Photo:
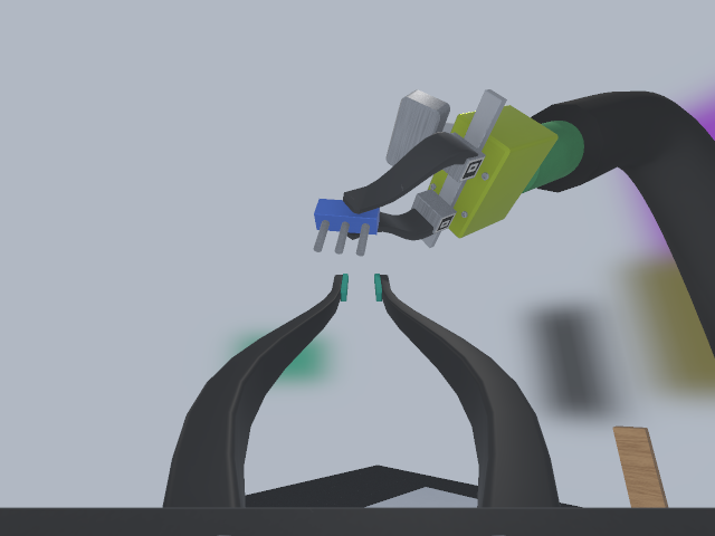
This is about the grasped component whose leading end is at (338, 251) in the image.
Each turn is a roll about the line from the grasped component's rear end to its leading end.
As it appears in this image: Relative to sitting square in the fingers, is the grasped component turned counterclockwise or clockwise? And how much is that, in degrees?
12 degrees counterclockwise
